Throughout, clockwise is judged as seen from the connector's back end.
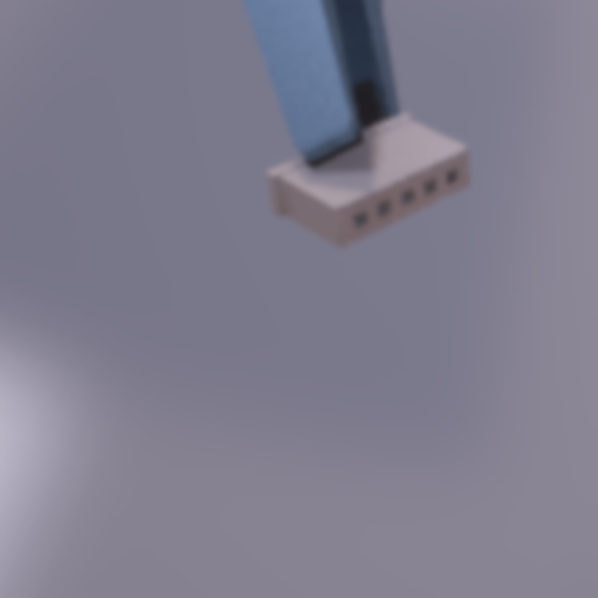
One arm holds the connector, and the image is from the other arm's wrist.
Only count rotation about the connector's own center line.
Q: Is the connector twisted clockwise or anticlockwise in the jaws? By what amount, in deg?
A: anticlockwise, 29°

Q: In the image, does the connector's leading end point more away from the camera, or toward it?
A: toward
